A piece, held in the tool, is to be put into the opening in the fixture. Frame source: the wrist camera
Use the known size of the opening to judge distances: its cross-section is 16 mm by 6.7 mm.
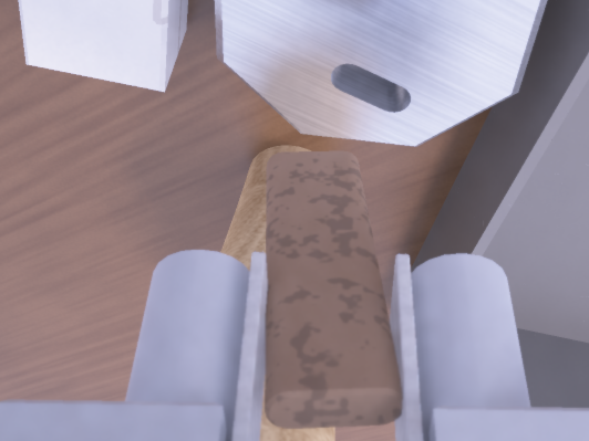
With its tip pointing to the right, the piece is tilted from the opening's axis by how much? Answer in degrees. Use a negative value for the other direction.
-7

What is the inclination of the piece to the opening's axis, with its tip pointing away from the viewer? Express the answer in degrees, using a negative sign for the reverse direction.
17

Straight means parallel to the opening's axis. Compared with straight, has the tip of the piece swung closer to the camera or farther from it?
farther

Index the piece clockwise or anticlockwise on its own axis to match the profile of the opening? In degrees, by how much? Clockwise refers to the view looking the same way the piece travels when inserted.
26° clockwise

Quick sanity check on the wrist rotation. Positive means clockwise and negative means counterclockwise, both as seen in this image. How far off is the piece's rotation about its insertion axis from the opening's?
-26°

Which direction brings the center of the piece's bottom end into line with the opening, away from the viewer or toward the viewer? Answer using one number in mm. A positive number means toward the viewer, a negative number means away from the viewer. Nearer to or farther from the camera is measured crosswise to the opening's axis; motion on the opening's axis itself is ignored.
-3.5

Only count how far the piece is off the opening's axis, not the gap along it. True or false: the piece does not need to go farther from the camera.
False

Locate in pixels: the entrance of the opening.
x=371, y=88

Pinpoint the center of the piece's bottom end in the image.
x=312, y=165

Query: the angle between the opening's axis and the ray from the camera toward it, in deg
39

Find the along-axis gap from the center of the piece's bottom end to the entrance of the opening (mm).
25.4

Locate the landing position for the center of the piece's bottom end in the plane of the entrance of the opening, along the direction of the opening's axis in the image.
x=326, y=68
